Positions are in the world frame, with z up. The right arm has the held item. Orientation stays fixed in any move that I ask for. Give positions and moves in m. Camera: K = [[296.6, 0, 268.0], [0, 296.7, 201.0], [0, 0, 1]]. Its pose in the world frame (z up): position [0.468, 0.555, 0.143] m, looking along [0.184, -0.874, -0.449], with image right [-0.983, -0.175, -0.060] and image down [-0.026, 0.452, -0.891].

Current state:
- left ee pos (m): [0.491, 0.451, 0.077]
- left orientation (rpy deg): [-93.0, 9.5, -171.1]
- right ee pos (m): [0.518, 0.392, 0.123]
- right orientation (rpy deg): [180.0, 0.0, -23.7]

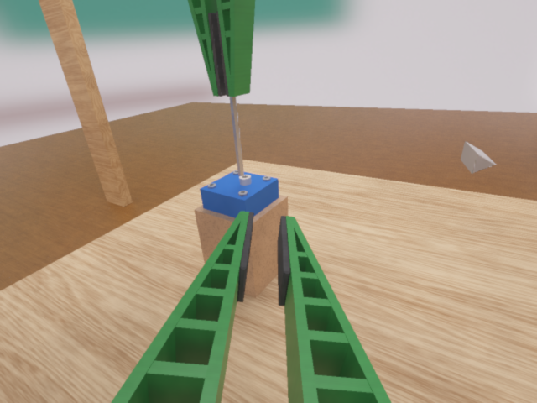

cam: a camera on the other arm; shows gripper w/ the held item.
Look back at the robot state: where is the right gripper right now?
[0.518, 0.392, 0.123]

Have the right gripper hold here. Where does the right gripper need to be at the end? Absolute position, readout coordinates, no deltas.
[0.518, 0.392, 0.123]
